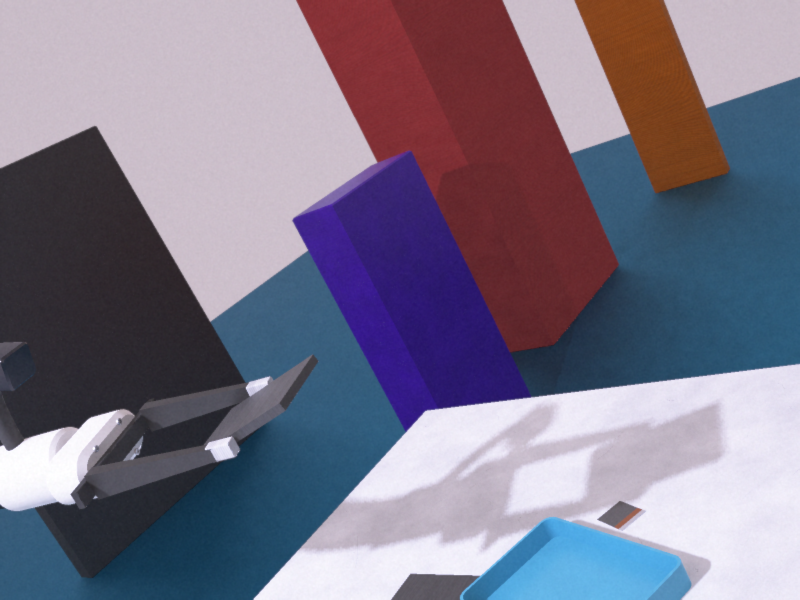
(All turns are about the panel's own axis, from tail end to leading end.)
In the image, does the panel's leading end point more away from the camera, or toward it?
Toward
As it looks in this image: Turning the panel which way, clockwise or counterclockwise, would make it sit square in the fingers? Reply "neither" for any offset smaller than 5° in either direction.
neither
